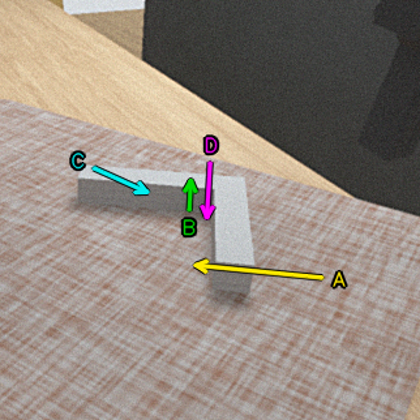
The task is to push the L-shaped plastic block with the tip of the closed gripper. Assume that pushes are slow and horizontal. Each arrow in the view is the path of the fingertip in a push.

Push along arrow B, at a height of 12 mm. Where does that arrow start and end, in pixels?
From (189, 209) to (190, 180)

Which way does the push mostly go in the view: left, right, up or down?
up

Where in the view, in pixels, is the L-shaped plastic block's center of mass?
(188, 208)

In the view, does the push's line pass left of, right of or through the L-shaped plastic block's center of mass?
Through it

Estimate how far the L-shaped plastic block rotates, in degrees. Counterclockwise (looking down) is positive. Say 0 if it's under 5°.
0
